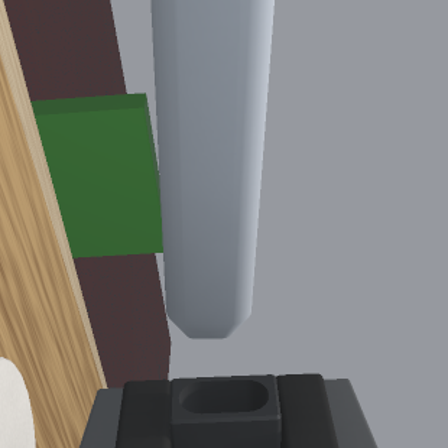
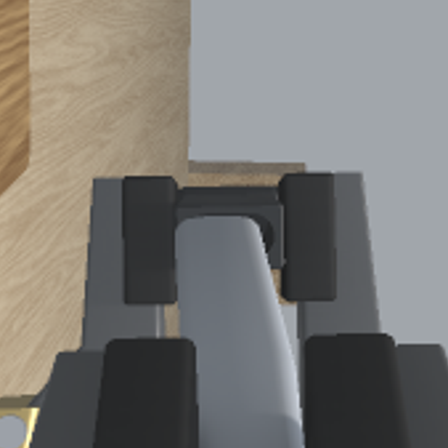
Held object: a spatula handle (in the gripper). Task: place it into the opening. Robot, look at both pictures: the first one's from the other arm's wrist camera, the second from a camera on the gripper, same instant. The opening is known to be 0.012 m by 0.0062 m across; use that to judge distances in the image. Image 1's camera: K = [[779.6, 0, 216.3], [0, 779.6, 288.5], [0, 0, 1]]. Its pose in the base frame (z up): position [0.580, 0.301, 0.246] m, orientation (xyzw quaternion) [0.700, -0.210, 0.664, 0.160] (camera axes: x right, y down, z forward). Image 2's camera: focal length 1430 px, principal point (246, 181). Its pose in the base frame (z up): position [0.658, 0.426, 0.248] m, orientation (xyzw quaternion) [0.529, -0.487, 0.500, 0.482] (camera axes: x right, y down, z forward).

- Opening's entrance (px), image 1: (223, 396)
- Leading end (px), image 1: (208, 329)
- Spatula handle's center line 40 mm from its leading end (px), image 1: (212, 46)
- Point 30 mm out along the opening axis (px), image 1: (215, 195)
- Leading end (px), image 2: (216, 227)
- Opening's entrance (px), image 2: (229, 236)
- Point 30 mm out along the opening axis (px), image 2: (229, 252)
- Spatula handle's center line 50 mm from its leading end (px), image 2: (239, 376)
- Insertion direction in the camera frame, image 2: [-0.01, -0.02, 1.00]
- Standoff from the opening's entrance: 10 mm
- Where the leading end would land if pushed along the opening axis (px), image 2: (216, 223)
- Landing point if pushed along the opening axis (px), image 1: (211, 387)
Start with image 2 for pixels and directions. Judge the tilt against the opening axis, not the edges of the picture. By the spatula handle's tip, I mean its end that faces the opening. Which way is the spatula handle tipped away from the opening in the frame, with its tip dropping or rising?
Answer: rising
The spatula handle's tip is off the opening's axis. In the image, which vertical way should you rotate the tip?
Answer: Down
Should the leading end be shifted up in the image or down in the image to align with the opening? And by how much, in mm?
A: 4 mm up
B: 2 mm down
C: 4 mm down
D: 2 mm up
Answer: B
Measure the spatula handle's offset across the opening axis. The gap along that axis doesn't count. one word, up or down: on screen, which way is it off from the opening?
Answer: up
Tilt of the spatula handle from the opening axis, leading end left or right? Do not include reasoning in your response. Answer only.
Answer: Left
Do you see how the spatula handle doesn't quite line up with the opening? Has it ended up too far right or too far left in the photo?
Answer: It's ended up too far left.
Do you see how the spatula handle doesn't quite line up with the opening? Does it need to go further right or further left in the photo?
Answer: It needs to go further right.
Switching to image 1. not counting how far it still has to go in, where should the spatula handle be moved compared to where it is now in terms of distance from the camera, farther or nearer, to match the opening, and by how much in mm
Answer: nearer, 2 mm
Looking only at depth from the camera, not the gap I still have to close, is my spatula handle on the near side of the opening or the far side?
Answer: It's on the far side.
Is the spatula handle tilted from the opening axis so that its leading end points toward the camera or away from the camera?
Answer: Away
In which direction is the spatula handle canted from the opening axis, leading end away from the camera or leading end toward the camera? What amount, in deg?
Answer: Away, 13°
